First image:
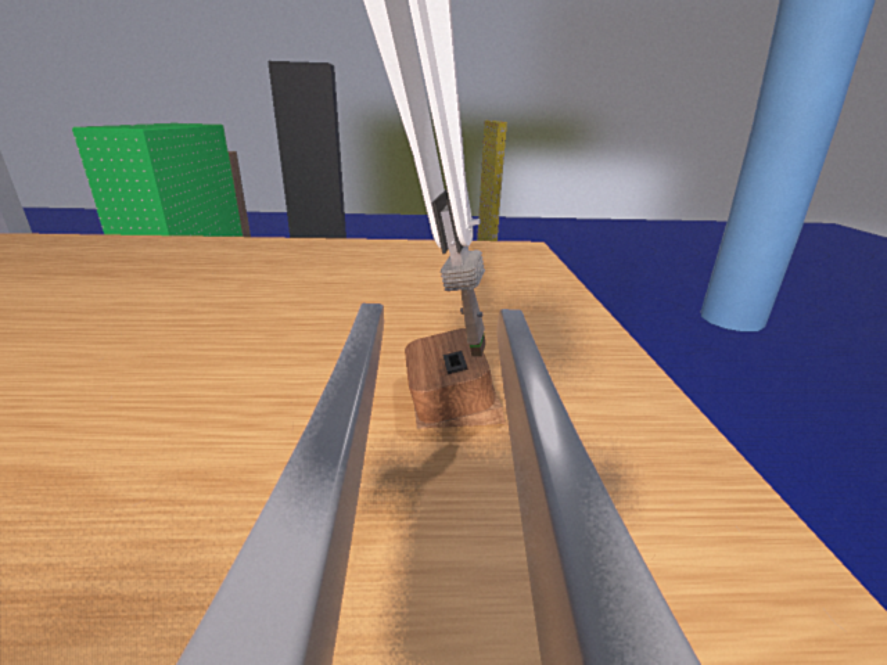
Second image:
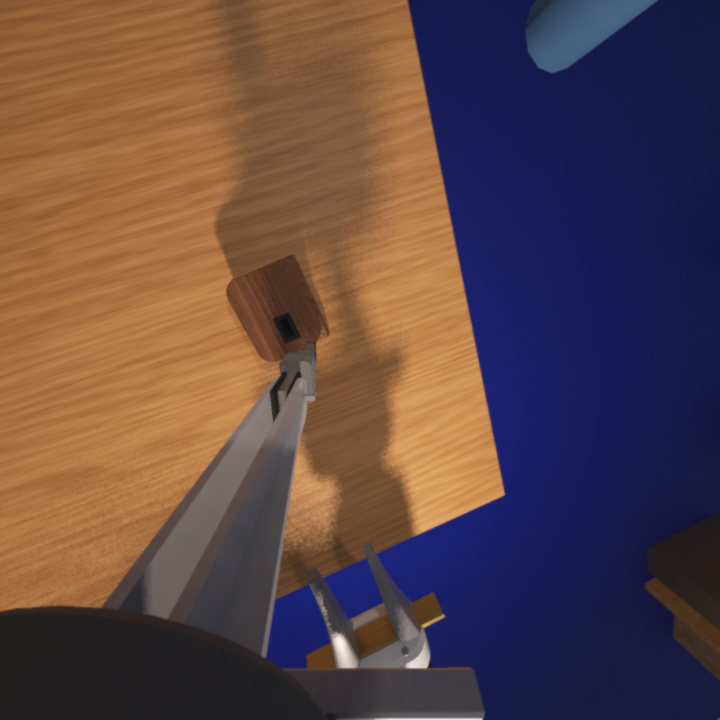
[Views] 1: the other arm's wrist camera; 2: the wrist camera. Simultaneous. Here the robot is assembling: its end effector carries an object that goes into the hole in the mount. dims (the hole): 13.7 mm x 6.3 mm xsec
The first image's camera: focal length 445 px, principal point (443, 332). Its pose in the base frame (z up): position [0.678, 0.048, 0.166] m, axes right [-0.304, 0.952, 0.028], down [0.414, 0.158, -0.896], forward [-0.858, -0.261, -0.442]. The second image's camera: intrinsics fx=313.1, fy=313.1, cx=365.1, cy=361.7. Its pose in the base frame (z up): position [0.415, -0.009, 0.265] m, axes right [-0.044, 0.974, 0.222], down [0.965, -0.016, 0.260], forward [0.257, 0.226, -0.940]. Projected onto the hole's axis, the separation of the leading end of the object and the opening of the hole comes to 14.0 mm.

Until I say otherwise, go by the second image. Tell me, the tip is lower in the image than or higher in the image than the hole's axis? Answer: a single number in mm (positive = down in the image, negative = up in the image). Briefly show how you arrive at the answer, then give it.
Tip at (312, 350), hole at (286, 328)
Gap along the axis ≈ 14.0 mm
Pushed straight in, it lands at (315, 344)
Its miss has a component of 16.7 px down in the image
Scale that way ≈ 1.32 px/mm
Offset = 16.7 / 1.32 = 12.7 mm
=> 12.7
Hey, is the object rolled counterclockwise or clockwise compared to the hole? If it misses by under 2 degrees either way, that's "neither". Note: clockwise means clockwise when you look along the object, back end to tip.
clockwise
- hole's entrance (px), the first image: (454, 360)
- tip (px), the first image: (479, 350)
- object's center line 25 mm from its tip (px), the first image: (471, 310)
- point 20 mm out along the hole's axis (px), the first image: (448, 331)
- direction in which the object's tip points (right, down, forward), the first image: [0.21, 0.86, 0.46]
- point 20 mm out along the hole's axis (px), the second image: (279, 335)
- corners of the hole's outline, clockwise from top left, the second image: (278, 321), (286, 318), (294, 335), (287, 338)
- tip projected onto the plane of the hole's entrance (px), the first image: (483, 371)
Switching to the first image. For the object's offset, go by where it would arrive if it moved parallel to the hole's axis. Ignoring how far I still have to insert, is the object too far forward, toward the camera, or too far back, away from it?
It's too far forward.
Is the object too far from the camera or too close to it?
Too close to the camera, by 18.2 mm.
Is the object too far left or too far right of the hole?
right
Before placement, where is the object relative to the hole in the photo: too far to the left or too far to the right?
It's too far to the right.
